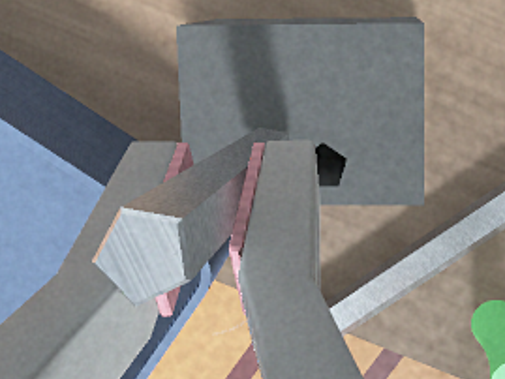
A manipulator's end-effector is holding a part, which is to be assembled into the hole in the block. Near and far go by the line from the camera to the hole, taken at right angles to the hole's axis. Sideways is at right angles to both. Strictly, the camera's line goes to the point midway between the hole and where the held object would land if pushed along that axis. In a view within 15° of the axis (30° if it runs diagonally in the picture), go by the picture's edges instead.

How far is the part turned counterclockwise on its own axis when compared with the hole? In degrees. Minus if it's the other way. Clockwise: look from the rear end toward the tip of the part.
25
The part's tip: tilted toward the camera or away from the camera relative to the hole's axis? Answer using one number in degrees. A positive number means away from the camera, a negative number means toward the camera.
5
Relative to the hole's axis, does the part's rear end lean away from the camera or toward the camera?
toward
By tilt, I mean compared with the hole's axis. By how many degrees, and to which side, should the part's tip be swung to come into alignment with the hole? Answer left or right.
3 degrees, left
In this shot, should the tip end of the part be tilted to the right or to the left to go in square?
It should be tilted to the left.
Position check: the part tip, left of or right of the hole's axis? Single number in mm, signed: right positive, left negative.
-13
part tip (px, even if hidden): (270, 150)
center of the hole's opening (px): (323, 166)
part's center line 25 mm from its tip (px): (249, 167)
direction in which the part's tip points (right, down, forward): [0.01, -0.03, 1.00]
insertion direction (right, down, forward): [0.01, -0.13, 0.99]
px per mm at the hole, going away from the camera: 3.9
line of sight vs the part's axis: 13 deg
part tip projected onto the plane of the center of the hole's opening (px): (273, 146)
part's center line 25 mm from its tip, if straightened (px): (249, 179)
